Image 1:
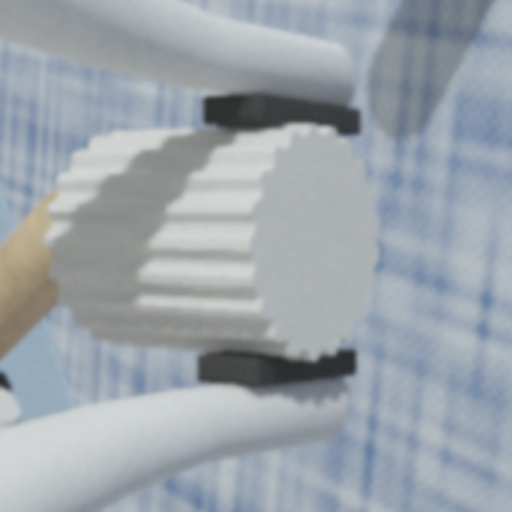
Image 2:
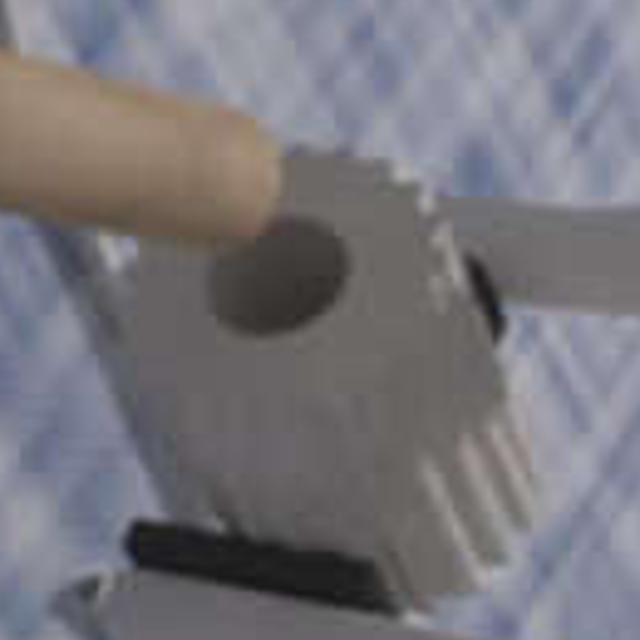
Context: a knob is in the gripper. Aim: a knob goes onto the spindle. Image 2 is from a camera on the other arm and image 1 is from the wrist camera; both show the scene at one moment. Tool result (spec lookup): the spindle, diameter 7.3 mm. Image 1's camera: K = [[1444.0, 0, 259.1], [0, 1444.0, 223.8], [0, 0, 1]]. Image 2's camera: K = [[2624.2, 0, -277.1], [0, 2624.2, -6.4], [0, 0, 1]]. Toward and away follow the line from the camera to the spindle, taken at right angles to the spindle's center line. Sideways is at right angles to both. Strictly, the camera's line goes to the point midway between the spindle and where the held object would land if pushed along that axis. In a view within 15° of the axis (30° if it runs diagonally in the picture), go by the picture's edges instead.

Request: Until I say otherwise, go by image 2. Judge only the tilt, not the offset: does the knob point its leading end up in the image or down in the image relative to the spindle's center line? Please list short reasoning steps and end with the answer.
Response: Leading end at (275, 275)
10 mm back along its center line: (332, 390)
If it were straight, that would be at (386, 296)
The difference has a component of 102.9 px down in the image
At about 19.01 px/mm, that's 102.9 / 19.01 = 5.4 mm
Its back end leans asin(5.4 / 10) = 33° that way, so its leading end points up in the image
So: up
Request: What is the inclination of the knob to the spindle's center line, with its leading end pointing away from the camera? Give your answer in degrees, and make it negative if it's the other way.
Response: -7
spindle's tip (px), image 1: (76, 226)
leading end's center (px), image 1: (120, 238)
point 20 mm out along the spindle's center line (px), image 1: (207, 90)
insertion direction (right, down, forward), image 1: [-0.58, 0.52, 0.63]
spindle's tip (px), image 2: (218, 181)
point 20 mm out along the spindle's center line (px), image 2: (439, 230)
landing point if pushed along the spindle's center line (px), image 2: (217, 264)
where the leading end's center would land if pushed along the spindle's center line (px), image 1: (89, 268)
